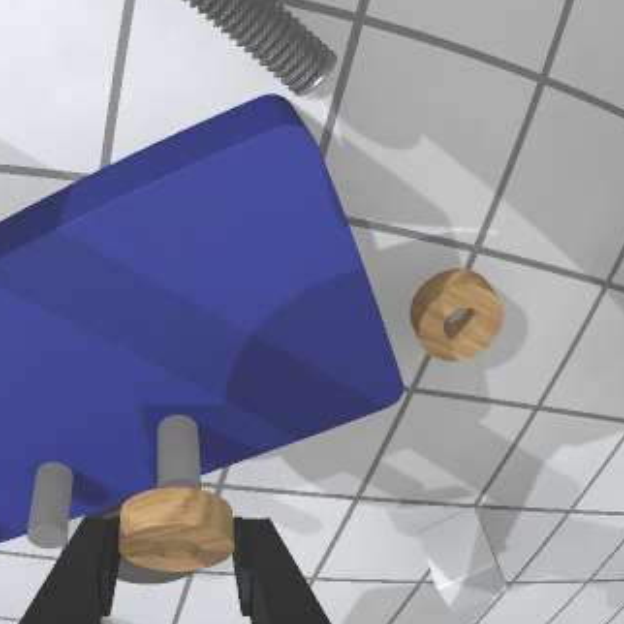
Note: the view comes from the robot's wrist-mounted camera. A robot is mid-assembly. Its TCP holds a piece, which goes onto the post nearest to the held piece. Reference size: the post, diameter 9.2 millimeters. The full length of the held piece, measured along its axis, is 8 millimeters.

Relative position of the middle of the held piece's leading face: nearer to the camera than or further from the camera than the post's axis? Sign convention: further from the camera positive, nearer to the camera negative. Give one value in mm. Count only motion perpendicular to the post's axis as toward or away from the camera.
+0.2

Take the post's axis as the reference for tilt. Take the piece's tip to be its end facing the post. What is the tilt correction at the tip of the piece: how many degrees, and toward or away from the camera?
13° away from the camera

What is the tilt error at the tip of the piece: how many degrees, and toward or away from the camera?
13° toward the camera

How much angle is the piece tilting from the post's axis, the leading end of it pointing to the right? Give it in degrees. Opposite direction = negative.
+2

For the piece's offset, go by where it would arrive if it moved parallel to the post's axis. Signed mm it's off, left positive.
0.9 mm

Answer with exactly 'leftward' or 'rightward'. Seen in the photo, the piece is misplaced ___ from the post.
leftward
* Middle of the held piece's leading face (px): (176, 513)
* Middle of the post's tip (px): (180, 492)
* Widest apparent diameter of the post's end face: 43 px
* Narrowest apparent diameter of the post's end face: 29 px
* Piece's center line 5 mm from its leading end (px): (176, 535)
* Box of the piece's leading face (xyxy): [120, 486, 232, 537]
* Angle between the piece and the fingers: 39 degrees
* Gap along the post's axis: 5.6 mm
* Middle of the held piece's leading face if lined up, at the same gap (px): (180, 513)
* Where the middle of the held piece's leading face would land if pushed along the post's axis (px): (175, 493)
